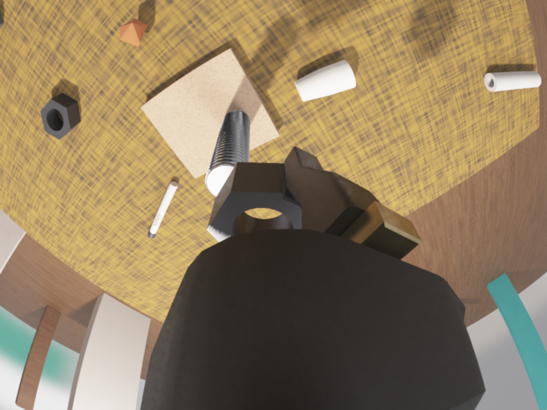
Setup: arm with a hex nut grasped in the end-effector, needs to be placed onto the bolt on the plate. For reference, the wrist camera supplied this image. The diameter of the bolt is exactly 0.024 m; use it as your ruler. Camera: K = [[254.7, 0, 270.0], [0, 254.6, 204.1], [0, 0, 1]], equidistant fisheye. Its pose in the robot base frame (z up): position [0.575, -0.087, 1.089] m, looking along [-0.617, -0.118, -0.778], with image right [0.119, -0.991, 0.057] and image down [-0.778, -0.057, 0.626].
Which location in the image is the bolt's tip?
(226, 183)
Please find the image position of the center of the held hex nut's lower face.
(263, 199)
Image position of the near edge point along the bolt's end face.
(226, 165)
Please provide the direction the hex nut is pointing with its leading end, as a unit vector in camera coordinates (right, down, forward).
[0.01, -0.64, 0.77]
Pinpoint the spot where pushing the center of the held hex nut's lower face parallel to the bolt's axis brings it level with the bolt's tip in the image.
(262, 172)
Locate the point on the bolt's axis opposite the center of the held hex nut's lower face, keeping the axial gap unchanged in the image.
(222, 210)
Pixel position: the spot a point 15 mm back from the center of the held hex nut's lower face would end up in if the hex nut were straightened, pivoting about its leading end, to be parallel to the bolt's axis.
(265, 221)
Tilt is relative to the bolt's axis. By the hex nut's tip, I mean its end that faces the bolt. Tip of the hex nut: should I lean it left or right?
Left.
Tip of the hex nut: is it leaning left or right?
Right.
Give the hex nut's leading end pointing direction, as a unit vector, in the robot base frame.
[0.02, -0.06, -1.00]
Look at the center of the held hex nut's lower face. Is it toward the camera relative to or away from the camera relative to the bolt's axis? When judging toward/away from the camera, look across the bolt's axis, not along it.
toward
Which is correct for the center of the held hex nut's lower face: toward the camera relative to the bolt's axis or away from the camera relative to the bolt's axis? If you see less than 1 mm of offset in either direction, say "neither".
toward
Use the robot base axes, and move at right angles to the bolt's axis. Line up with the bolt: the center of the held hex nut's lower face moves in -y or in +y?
+y
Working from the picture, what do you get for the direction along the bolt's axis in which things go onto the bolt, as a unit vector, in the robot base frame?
[0.00, 0.00, -1.00]
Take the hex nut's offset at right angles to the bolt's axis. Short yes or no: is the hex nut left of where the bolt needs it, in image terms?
No
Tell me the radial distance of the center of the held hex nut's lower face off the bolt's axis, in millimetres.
20 mm
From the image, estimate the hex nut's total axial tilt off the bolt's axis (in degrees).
4 deg
